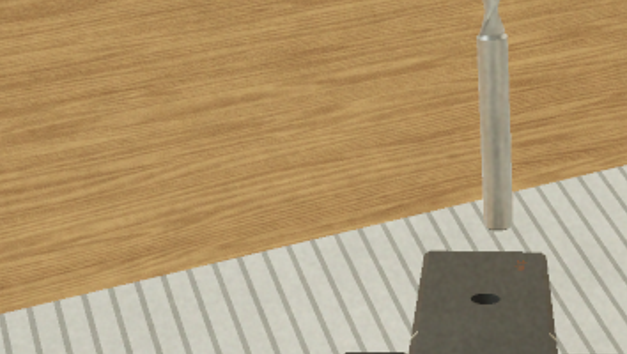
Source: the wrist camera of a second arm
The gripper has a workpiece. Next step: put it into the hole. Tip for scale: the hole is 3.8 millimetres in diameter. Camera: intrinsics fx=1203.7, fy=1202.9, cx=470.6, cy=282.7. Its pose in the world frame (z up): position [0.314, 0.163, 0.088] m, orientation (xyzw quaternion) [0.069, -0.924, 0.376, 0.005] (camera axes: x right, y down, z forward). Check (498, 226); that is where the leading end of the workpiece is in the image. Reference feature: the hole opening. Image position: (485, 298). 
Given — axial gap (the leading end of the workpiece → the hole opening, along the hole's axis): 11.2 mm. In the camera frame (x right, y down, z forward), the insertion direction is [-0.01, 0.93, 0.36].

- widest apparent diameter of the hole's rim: 30 px
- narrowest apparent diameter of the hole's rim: 11 px
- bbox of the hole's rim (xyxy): [470, 293, 500, 304]
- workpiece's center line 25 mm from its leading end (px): (491, 20)
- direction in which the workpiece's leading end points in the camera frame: [0.04, 0.90, 0.44]
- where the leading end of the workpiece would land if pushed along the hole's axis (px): (497, 311)
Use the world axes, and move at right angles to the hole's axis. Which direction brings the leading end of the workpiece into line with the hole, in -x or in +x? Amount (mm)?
+x, 1.8 mm
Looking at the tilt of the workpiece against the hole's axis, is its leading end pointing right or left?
right
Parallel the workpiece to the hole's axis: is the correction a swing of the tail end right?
yes
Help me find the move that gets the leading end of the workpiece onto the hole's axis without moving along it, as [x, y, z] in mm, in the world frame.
[1.8, -3.7, -1.8]
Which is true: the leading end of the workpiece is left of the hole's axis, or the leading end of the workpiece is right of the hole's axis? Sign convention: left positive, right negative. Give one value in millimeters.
-1.5
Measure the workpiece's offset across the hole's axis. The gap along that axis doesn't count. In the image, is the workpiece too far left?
No
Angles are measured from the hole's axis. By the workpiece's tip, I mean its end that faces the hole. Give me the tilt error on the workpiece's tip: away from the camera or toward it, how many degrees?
Away from the camera, 5°
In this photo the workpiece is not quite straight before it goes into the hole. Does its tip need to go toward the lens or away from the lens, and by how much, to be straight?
Toward the lens, 5°
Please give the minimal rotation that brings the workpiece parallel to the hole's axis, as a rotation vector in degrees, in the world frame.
[5, -2, -1]
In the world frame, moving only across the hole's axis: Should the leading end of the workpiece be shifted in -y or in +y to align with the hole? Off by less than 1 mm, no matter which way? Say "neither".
-y
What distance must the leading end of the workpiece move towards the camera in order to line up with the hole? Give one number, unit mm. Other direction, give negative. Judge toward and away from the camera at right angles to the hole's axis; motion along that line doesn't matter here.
-4.2
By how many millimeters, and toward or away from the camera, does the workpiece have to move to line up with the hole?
4.2 mm away from the camera.
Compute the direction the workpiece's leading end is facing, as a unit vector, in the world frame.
[-0.14, 0.32, -0.94]
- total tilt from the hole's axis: 6°
